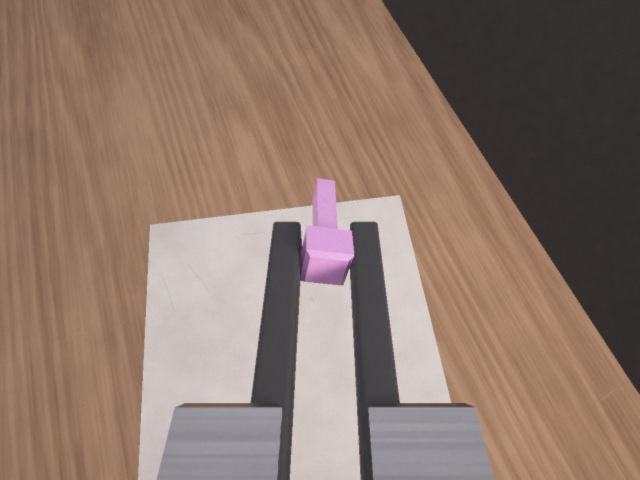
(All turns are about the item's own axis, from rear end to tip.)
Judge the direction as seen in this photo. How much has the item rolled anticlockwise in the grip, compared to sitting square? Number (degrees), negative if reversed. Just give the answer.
-11
